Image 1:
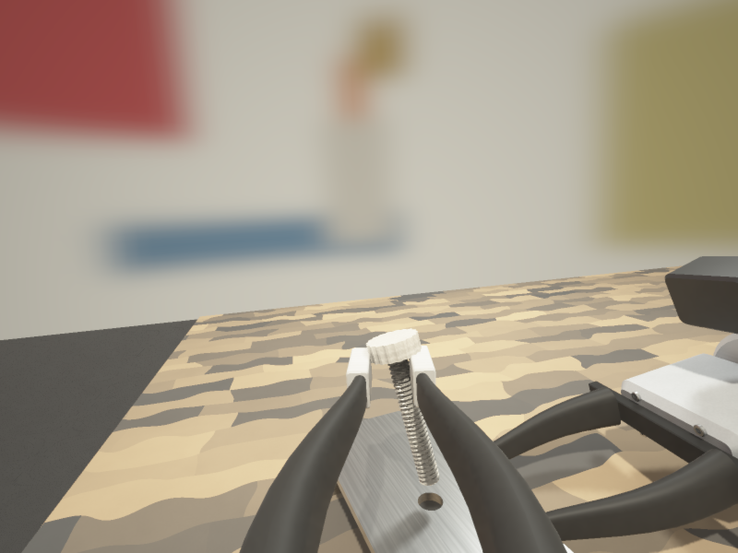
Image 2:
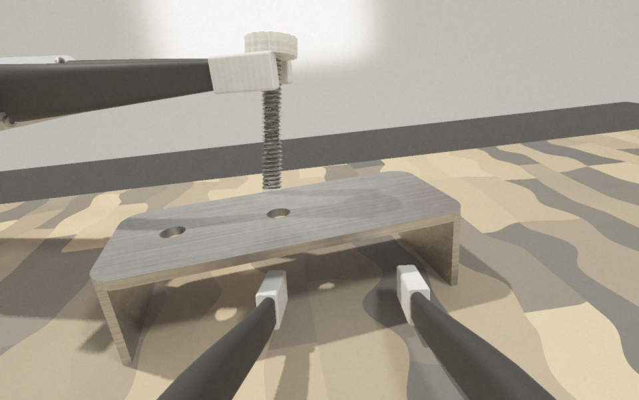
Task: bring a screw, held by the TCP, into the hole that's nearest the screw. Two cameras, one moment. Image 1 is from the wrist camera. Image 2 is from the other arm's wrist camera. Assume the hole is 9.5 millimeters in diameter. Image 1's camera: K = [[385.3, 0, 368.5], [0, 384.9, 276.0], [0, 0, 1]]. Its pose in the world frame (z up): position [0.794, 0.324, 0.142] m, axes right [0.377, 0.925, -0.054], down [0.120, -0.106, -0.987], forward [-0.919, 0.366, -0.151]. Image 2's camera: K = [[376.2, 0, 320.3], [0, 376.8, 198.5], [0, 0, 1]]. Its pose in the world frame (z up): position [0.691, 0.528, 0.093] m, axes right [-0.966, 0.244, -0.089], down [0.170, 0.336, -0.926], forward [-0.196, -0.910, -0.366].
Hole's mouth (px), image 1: (430, 501)
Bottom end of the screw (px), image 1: (429, 479)
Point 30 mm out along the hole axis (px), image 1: (427, 427)
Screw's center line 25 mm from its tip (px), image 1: (412, 416)
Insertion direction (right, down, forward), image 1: [0.05, 0.99, 0.15]
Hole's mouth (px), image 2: (278, 213)
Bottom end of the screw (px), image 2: (272, 189)
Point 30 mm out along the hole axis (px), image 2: (267, 138)
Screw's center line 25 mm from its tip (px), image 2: (271, 123)
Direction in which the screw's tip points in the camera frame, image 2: [-0.02, 0.98, 0.18]
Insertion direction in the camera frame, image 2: [0.09, 0.93, 0.37]
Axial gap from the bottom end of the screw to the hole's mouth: 10.0 mm
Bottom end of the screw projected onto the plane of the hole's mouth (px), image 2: (275, 212)
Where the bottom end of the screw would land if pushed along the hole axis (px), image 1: (430, 503)
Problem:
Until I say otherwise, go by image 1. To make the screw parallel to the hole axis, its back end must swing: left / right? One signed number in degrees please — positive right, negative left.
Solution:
13
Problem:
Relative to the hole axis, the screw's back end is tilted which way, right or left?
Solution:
Left
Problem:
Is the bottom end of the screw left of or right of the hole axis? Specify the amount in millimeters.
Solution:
0.0 mm
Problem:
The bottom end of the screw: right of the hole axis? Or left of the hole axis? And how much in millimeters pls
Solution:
0.0 mm
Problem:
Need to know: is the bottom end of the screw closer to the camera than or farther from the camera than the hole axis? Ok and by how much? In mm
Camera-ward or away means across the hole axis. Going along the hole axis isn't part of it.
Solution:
1.3 mm closer
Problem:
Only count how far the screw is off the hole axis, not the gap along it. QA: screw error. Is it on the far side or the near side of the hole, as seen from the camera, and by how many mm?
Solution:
Near side, 1.3 mm
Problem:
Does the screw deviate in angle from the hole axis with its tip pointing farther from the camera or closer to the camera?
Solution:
Closer
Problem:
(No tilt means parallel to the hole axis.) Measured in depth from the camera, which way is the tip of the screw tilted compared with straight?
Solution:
Toward the camera
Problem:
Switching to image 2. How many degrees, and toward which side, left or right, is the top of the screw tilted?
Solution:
8 degrees, right
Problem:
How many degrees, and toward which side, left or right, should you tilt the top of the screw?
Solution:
8 degrees, left
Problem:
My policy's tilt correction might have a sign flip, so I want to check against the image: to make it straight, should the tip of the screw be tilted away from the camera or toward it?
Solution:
The tip should be tilted away from the camera.
